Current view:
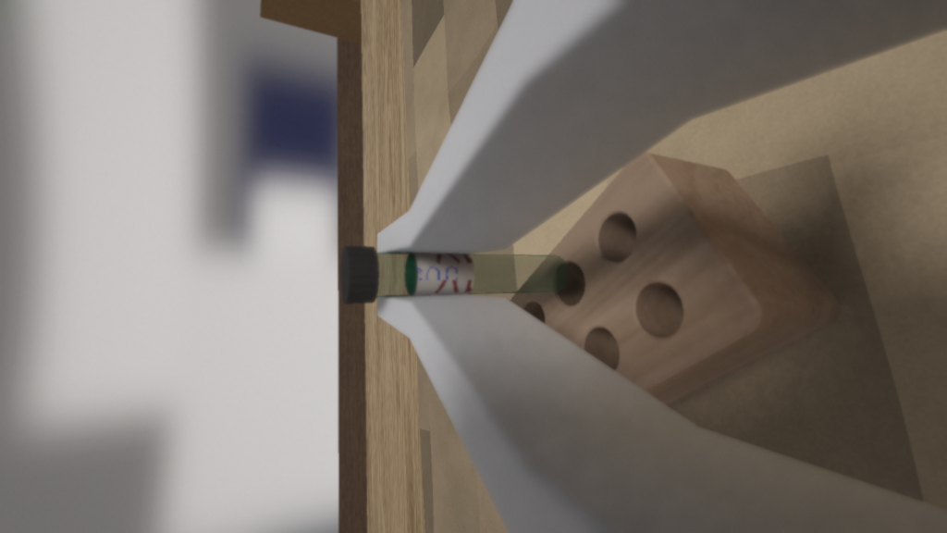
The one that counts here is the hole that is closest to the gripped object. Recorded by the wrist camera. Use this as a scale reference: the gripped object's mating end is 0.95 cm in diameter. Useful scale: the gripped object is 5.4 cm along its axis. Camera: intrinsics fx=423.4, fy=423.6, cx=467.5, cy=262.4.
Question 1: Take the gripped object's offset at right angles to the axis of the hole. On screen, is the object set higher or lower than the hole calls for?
higher

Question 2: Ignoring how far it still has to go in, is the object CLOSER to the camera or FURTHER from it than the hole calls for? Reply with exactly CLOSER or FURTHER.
FURTHER

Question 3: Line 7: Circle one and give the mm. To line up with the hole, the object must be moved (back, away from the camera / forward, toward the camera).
Forward, toward the camera, 2 mm

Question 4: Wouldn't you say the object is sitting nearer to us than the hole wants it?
No

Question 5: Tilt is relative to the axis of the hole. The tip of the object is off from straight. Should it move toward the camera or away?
away
